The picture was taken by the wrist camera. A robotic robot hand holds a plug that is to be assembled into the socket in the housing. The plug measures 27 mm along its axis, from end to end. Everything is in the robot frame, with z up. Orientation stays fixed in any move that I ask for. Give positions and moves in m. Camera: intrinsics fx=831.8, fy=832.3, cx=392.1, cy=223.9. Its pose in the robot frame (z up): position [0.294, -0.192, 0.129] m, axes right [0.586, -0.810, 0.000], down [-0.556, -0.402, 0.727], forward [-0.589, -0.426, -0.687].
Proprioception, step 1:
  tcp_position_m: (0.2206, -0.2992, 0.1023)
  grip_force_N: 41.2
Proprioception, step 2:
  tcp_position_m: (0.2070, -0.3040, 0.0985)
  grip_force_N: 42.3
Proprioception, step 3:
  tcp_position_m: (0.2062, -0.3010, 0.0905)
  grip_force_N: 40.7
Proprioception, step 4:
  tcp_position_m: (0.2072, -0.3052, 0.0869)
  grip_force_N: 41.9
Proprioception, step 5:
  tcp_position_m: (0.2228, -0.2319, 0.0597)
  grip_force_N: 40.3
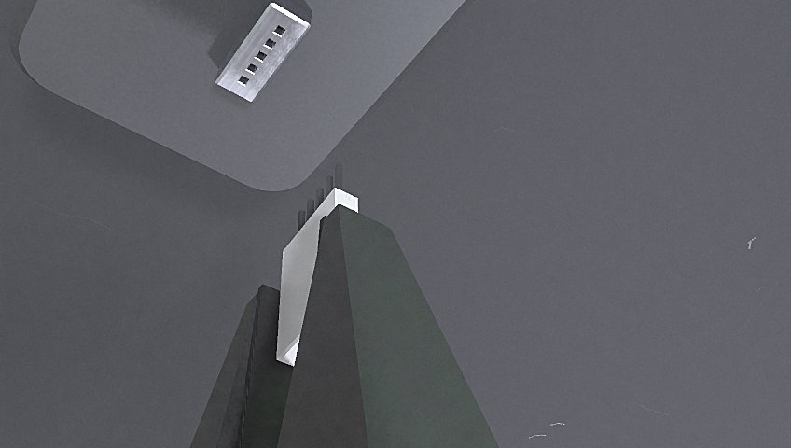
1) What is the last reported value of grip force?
40.3 N
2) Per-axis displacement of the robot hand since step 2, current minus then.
(0.0158, 0.0721, -0.0388)
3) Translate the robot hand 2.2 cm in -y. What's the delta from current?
(0.0000, -0.0220, 0.0000)
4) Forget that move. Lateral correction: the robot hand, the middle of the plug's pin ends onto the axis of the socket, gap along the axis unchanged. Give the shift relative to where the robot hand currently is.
(0.0073, 0.0150, 0.0000)
